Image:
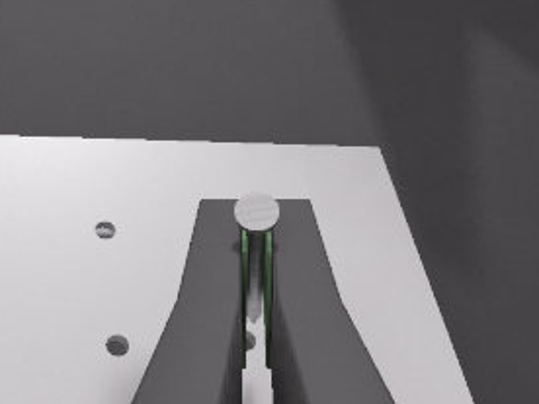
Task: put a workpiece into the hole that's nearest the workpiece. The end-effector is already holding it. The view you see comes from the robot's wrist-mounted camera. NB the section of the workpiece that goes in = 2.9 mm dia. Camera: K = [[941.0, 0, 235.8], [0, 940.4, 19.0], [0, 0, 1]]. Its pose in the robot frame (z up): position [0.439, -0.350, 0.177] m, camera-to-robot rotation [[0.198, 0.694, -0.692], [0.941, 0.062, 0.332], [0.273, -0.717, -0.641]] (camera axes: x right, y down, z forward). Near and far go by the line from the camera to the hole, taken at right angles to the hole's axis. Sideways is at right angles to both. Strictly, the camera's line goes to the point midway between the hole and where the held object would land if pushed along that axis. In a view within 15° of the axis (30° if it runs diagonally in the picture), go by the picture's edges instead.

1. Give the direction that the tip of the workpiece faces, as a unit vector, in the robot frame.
[-0.02, 0.28, -0.96]
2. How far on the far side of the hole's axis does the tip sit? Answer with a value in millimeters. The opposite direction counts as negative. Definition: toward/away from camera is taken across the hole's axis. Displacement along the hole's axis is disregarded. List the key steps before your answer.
Tip at (253, 322), hole at (245, 340)
Gap along the axis ≈ 4.9 mm
Pushed straight in, it lands at (245, 337)
Its miss has a component of 2.1 px further from the camera
Scale that way ≈ 5.15 px/mm
Offset = 2.1 / 5.15 = 0.4 mm
=> +0.4
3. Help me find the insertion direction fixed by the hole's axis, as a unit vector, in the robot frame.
[0.00, 0.00, -1.00]
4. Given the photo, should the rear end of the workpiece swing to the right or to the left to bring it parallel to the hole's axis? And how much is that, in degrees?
Right, 12°
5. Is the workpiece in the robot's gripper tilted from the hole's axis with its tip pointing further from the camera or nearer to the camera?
Further
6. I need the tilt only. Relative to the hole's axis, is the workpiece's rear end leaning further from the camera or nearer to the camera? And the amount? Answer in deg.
Nearer, 11°
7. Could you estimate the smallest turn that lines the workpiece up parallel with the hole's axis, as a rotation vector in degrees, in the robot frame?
[-16, -1, 0]
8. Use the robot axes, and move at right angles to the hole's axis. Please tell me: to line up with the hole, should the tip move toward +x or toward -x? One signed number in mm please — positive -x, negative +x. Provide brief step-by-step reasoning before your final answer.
Move to the right ≈ 0.2 mm, along [0.62, 0.78, 0.00]
Move further from the camera ≈ -0.4 mm, along [-0.78, 0.62, 0.00]
x: 0.2 × 0.62 + -0.4 × -0.78 = 0.4 mm
=> -0.4
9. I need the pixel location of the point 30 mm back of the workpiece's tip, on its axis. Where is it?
(256, 226)
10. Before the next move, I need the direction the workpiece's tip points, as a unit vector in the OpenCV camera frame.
[0.00, 0.69, 0.72]
